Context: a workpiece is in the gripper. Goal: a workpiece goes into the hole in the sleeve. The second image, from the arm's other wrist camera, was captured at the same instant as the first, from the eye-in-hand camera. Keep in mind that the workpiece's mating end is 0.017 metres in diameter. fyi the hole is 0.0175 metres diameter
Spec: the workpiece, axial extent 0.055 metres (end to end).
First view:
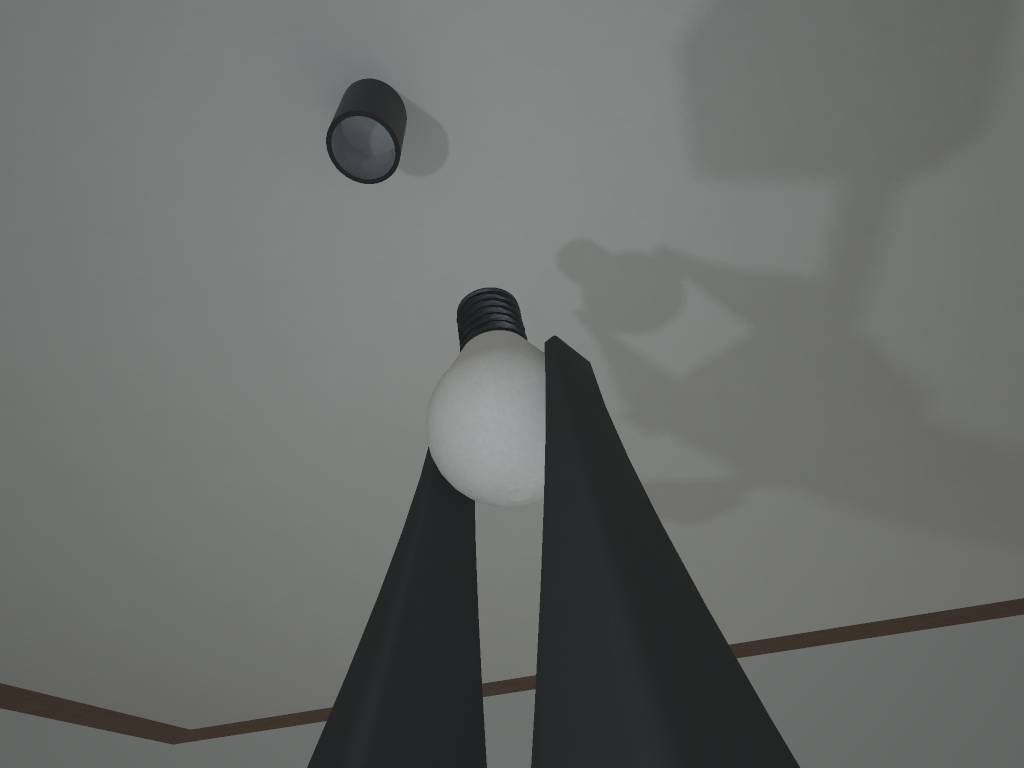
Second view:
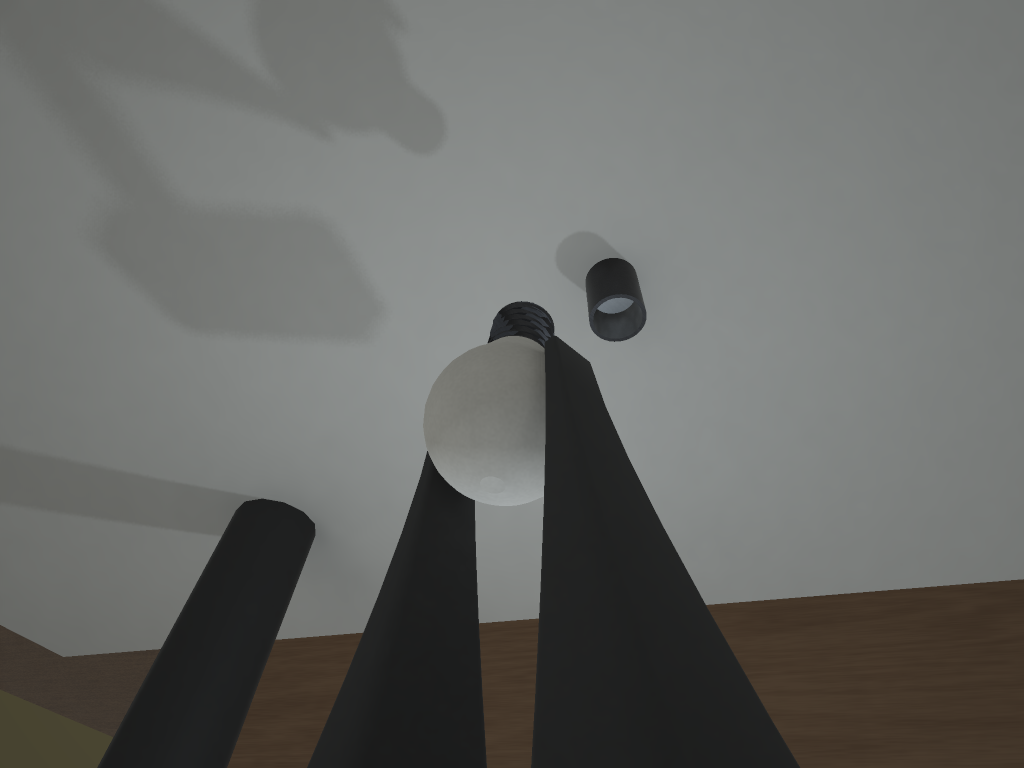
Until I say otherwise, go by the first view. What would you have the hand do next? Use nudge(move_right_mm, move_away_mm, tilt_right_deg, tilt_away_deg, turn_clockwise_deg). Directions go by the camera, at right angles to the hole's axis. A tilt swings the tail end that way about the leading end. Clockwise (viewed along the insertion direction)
nudge(-36.9, -18.1, -4, -1, 0)
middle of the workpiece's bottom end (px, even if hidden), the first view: [487, 311]
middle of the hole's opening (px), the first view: [363, 149]
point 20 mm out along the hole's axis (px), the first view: [353, 181]
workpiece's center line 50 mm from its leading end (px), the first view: [515, 473]
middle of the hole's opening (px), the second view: [617, 318]
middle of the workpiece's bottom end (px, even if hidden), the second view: [524, 327]
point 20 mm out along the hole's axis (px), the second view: [623, 352]
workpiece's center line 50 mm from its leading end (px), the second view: [496, 466]
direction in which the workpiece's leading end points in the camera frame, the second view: [0.13, -0.63, 0.76]
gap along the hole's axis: 43.8 mm
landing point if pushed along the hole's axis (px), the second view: [529, 252]
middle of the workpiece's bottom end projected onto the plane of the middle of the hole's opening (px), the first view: [482, 226]
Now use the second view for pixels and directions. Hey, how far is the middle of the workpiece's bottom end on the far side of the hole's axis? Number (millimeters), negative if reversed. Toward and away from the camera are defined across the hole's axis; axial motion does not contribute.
-29.5
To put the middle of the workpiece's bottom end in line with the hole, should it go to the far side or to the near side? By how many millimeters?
far side, 29.5 mm
